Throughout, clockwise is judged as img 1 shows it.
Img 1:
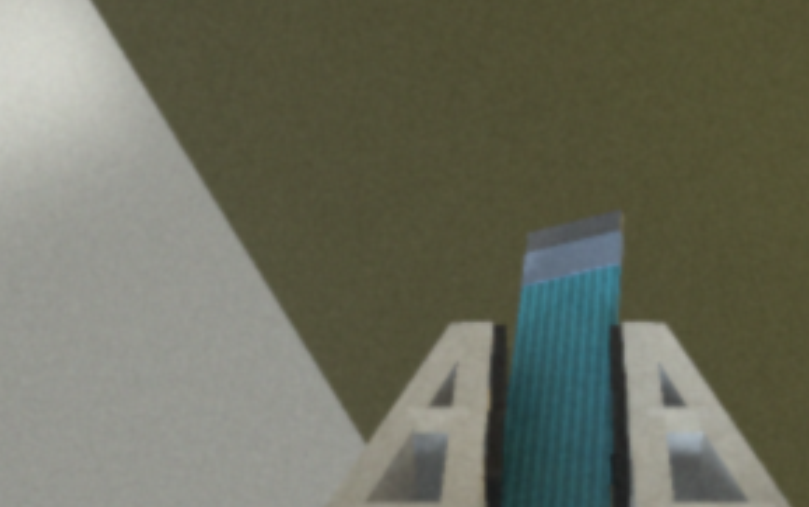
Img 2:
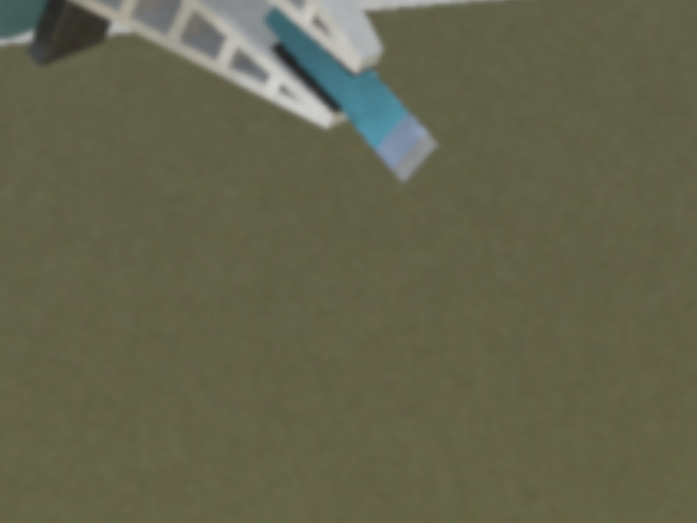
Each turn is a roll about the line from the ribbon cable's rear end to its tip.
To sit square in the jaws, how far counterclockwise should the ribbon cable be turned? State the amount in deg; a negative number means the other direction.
-20

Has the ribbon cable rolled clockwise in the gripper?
No
